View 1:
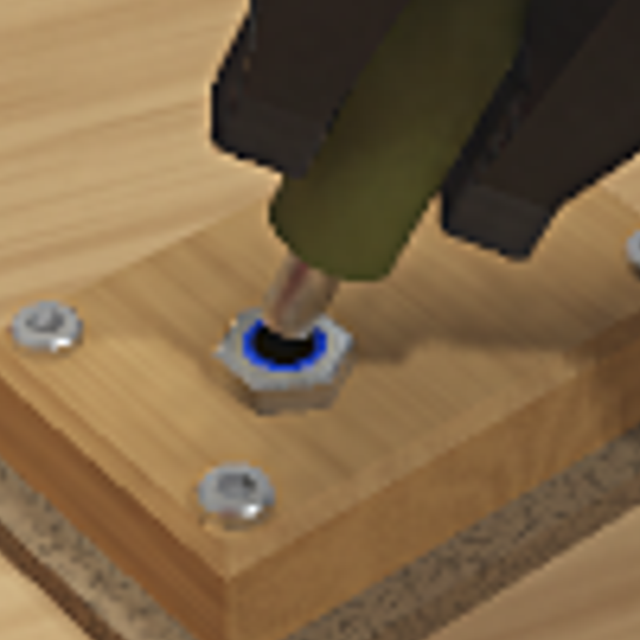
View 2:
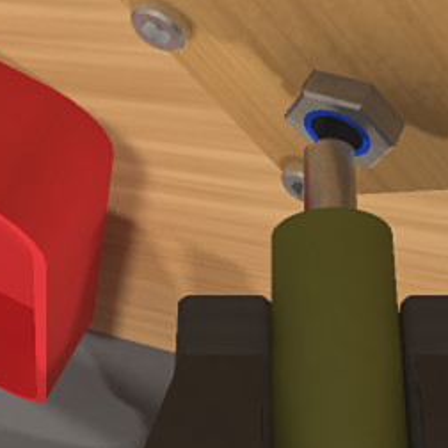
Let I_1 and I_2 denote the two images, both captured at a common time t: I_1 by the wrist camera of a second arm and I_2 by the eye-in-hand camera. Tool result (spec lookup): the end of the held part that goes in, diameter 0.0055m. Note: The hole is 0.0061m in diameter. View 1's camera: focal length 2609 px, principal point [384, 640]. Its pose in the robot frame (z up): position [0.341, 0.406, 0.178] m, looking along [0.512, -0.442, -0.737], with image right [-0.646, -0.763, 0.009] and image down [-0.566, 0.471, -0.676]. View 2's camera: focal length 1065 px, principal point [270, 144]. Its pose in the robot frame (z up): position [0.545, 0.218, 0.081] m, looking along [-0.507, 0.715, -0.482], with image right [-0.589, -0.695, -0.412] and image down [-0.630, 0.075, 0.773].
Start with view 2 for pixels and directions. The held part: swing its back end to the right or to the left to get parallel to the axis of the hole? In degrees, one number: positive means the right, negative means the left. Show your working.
Tip at [328, 147]
30 mm back along its center line: [338, 422]
If it were straight, that would be at [203, 397]
The difference has a component of 130.5 px to the right
At about 10.94 px/mm, that's 130.5 / 10.94 = 11.9 mm
Its back end leans asin(11.9 / 30) = 23° that way, so its tip points to the left
Final answer: -23
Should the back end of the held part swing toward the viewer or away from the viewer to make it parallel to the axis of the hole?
away
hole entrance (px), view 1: [284, 343]
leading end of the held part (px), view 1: [282, 324]
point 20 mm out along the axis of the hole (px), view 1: [279, 165]
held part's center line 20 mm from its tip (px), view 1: [375, 156]
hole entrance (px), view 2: [336, 133]
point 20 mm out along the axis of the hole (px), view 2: [259, 289]
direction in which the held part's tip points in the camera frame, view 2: [0.00, -0.83, 0.56]
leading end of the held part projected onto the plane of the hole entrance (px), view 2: [336, 132]
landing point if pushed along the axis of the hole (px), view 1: [283, 342]
